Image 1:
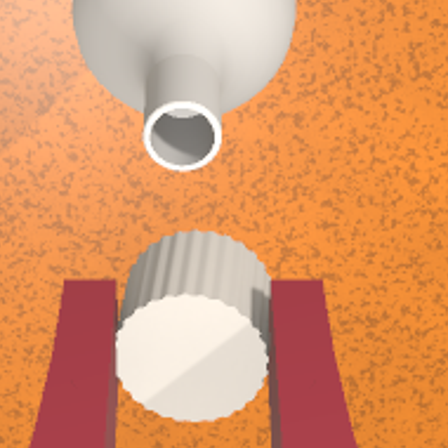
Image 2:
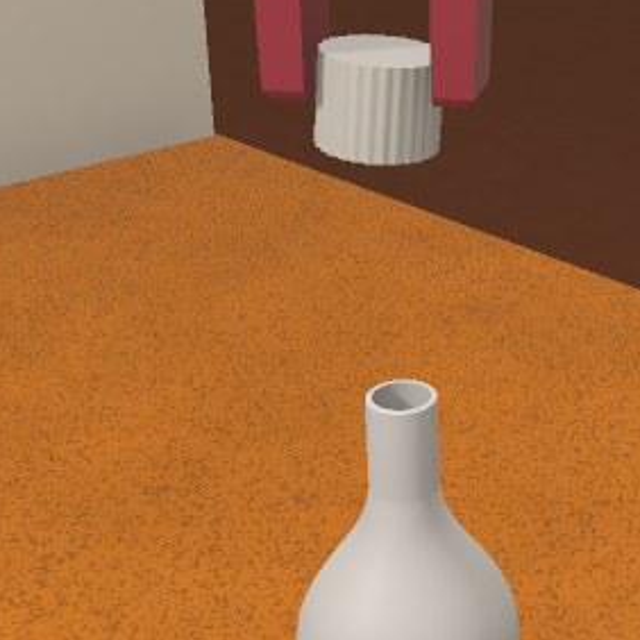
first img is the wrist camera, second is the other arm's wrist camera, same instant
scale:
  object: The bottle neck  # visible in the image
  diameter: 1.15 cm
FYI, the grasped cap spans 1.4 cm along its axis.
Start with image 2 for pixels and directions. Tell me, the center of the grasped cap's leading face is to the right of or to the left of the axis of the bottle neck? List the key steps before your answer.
Leading end at (377, 144), bottle neck at (401, 395)
Gap along the axis ≈ 41.8 mm
Pushed straight on, it lands at (386, 396)
Its miss has a component of 15.4 px left
Scale that way ≈ 6.39 px/mm
Offset = 15.4 / 6.39 = 2.4 mm
Answer: Left

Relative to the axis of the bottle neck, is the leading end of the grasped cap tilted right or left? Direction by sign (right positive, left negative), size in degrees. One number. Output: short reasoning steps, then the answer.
Leading end at (377, 144)
10 mm back along its center line: (380, 78)
If it were straight, that would be at (375, 78)
The difference has a component of 5.7 px right
At about 7.02 px/mm, that's 5.7 / 7.02 = 0.8 mm
Its tail end leans asin(0.8 / 10) = 5° that way, so its leading end points left
Answer: -5

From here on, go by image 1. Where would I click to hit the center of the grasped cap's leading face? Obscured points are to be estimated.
(200, 293)

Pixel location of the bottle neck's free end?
(182, 137)

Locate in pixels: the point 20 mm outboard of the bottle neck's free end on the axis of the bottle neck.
(181, 206)

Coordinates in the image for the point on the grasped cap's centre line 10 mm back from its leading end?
(193, 339)

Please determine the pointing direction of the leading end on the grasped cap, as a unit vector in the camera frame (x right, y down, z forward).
[0.08, -0.51, 0.86]

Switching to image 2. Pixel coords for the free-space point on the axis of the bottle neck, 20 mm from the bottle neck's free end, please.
(398, 280)

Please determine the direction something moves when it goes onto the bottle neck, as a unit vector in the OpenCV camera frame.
[-0.03, 0.93, 0.37]

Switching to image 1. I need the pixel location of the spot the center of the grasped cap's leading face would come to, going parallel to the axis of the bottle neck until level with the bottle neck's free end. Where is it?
(199, 135)
